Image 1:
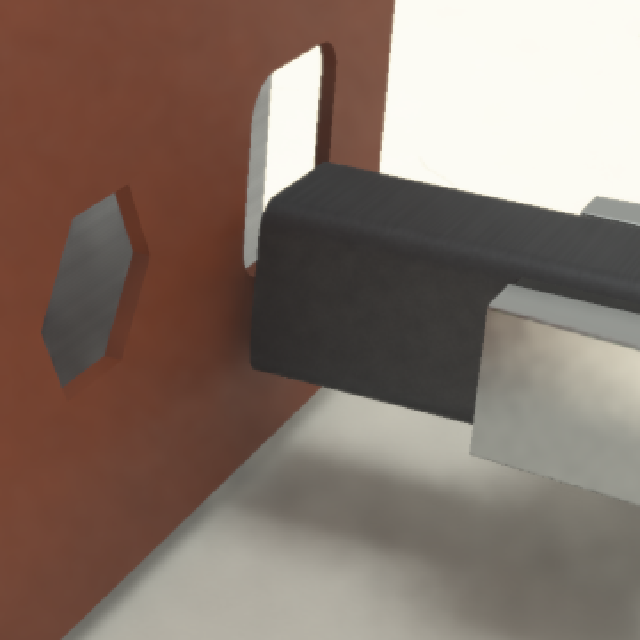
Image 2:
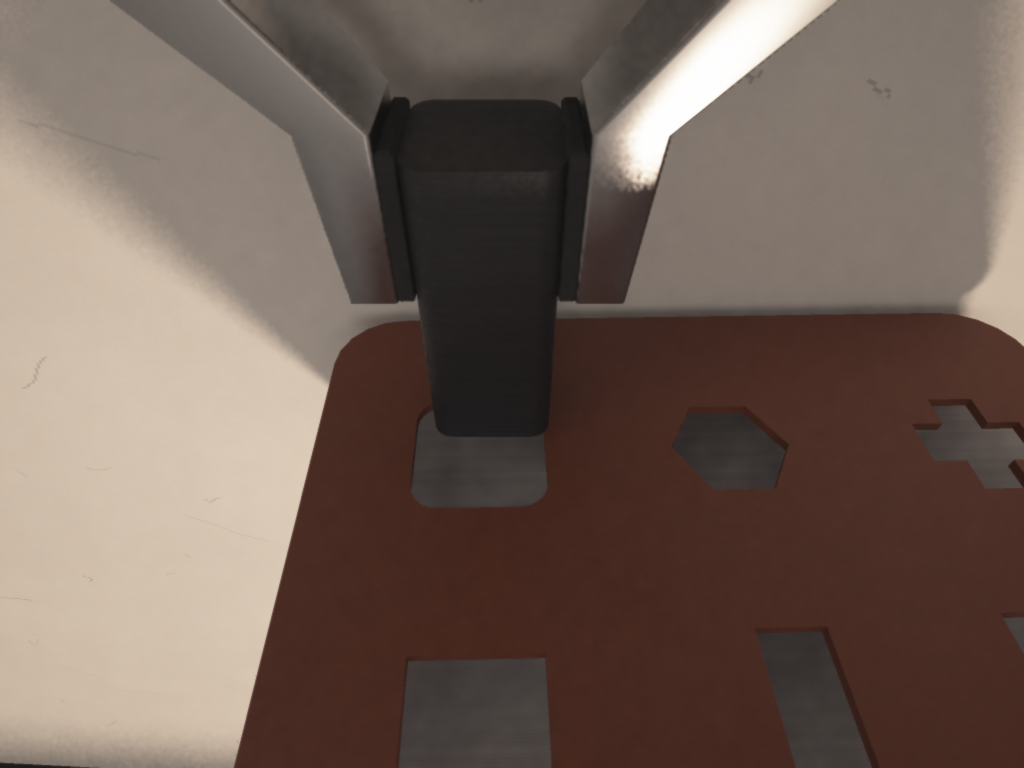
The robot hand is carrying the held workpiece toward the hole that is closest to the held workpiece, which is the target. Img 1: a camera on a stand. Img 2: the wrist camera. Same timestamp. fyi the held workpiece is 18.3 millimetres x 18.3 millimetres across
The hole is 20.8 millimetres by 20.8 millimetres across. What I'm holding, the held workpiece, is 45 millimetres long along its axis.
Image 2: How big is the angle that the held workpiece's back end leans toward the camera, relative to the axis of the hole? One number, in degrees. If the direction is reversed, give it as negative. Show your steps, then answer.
If it were straight, the held workpiece would be seen about 42° from end-on
It's seen about 42° from end-on
Its back end leans 42 - 42 = 0°
Final answer: 0
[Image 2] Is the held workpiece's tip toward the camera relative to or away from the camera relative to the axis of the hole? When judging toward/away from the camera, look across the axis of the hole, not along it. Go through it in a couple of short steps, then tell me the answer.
Image 2: tip at (492, 393), hole at (479, 449)
Image 1: tip at (291, 264), hole at (291, 157)
Let g be the gap along the axis, d the offset away from image 2's camera, and s the offset to the right in image 2
s ≈ 2.6 mm
In image 2 it looks 9.2 mm out along the axis: 0.6 g + 0.8 d - 0.02 s = 9.2
In image 1 it looks 2.2 mm out along the axis: 0.93 g + 0.14 d - 0.33 s = 2.2
Solving: g = 1.7 mm, d = 10.3 mm
Final answer: away
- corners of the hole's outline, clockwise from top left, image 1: (254, 83), (339, 33), (324, 222), (241, 288)
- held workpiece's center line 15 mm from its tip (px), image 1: (431, 296)
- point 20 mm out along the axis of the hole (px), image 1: (480, 198)
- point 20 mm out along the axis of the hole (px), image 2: (473, 360)
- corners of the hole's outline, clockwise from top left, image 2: (419, 401), (541, 399), (549, 505), (407, 508)
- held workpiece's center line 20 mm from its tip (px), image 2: (489, 300)
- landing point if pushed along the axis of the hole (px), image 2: (493, 400)
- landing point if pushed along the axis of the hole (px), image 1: (275, 260)
